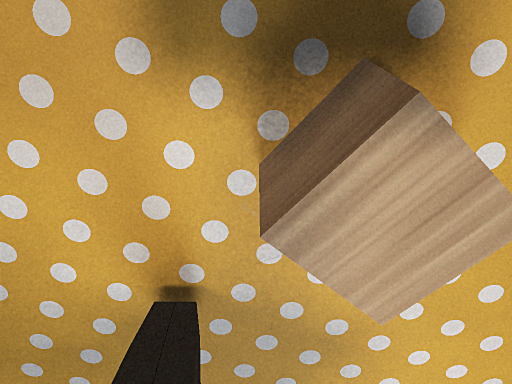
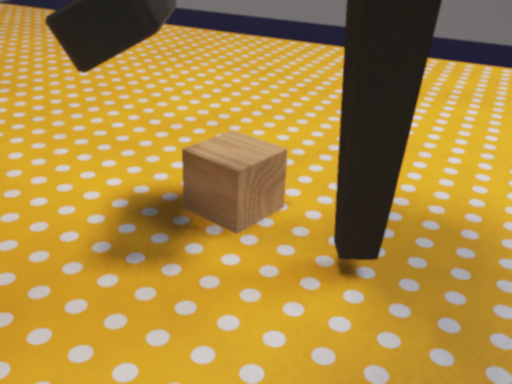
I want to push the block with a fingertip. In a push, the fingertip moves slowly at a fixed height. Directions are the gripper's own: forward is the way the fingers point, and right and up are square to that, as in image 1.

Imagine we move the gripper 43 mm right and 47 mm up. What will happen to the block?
It slides along with almost no turn.

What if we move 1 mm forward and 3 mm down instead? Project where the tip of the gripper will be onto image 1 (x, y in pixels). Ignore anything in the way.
(180, 319)
